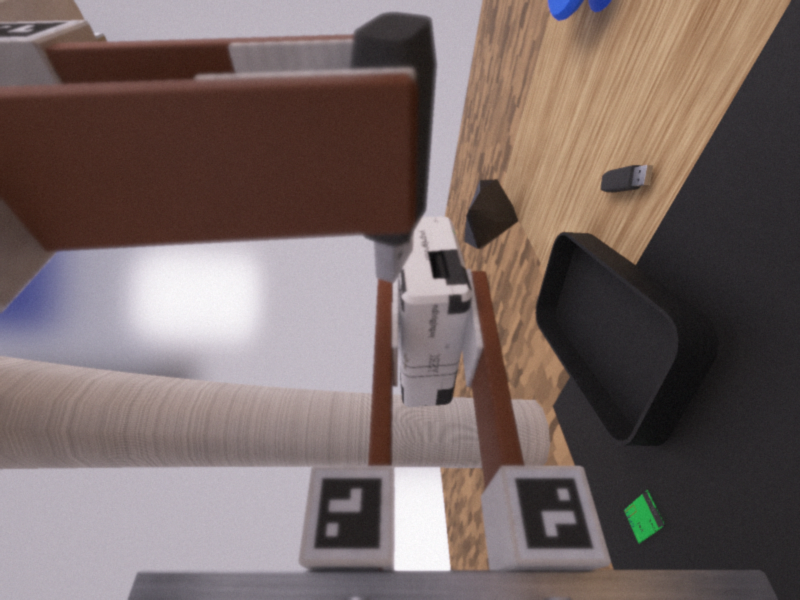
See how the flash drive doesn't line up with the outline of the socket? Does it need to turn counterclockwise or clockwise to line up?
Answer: counterclockwise

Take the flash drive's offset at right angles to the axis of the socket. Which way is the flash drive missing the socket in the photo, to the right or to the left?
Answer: It's missing it to the left.

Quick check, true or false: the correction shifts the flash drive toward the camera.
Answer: False

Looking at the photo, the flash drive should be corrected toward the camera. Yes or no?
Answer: No

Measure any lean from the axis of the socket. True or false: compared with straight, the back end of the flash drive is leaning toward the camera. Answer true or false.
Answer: true

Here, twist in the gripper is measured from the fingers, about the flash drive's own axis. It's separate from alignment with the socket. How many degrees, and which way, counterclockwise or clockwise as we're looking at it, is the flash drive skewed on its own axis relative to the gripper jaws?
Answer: 26 degrees clockwise
